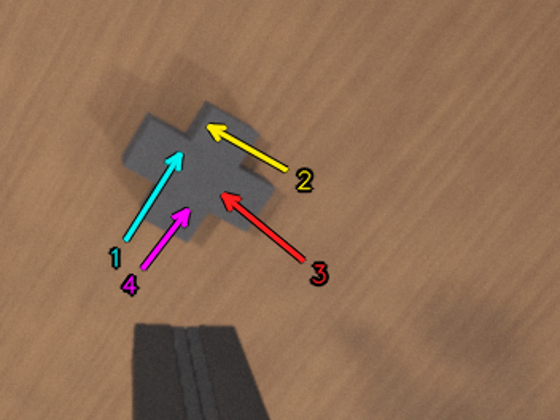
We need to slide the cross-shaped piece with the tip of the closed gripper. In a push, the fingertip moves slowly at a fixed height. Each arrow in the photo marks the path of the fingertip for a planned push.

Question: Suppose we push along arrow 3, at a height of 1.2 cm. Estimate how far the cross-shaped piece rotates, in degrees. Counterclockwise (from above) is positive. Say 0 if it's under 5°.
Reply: 0
